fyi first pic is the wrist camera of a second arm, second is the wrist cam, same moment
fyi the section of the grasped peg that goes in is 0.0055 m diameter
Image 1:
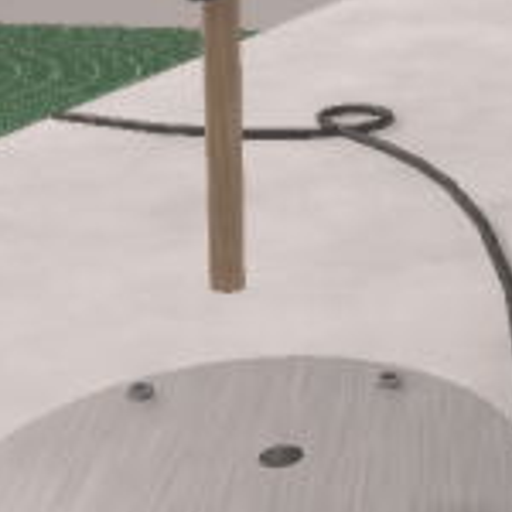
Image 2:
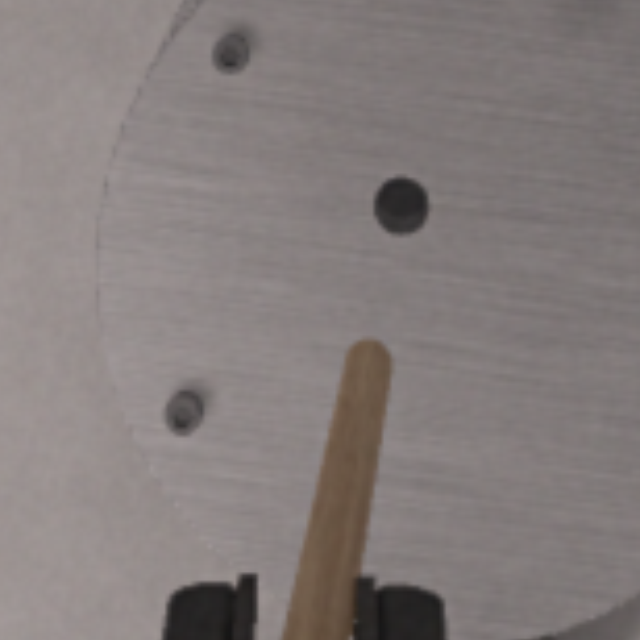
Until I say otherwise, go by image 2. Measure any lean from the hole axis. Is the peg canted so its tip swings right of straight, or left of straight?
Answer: Right
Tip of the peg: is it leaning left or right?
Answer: Right.
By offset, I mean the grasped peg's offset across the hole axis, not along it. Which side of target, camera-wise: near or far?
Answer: Far.
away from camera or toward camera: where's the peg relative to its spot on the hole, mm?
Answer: away from camera, 5.3 mm
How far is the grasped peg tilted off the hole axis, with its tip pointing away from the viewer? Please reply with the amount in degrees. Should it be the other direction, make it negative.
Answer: 6
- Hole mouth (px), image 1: (281, 456)
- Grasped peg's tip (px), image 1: (227, 287)
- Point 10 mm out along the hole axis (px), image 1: (274, 402)
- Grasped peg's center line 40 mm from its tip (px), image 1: (221, 24)
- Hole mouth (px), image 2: (401, 206)
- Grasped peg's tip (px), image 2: (368, 365)
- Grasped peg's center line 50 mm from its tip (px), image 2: (318, 626)
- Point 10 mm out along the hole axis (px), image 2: (401, 240)
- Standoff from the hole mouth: 29.1 mm
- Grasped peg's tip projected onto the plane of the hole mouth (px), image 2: (374, 247)
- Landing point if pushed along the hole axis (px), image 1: (250, 448)
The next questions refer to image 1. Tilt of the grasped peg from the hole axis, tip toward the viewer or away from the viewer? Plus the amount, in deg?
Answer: Toward, 3°
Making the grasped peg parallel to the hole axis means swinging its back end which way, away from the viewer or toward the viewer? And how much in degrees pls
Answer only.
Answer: Toward, 3°
